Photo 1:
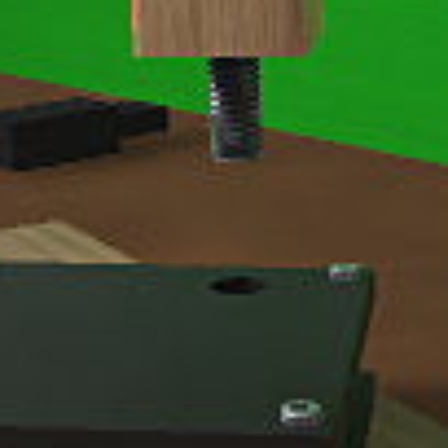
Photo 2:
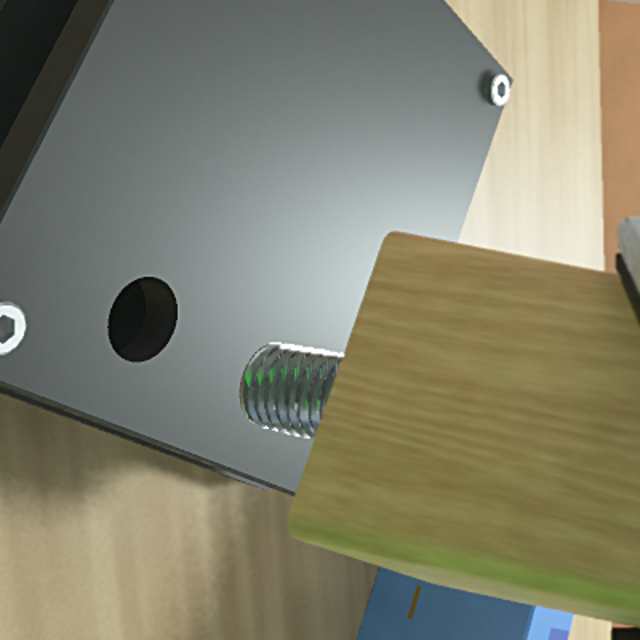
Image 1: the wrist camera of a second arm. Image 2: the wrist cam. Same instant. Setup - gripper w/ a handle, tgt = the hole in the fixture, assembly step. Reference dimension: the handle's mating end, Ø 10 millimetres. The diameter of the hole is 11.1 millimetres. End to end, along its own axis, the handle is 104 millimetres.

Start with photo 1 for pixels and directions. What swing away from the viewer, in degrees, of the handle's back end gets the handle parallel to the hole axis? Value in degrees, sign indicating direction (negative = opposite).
2
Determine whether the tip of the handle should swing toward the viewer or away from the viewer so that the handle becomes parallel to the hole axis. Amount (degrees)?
Toward, 2°
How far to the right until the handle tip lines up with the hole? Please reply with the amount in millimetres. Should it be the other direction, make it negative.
-0.4
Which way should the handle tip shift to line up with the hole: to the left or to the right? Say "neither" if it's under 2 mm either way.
neither
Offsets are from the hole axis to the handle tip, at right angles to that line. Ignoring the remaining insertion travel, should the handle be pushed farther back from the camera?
No.
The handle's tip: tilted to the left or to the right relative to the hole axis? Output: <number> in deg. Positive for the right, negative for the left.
1
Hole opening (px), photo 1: (239, 285)
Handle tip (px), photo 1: (238, 157)
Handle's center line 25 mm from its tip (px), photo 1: (231, 22)
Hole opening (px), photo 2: (143, 319)
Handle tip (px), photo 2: (267, 384)
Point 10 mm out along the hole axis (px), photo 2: (197, 331)
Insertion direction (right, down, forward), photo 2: [-0.84, -0.07, 0.53]
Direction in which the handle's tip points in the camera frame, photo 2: [-0.86, -0.05, 0.51]
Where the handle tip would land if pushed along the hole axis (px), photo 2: (131, 350)
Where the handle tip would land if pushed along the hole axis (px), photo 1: (241, 279)
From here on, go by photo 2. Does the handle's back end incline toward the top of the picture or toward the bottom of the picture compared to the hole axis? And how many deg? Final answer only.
Up, 2°
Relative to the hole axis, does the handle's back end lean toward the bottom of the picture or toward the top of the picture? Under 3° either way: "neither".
neither
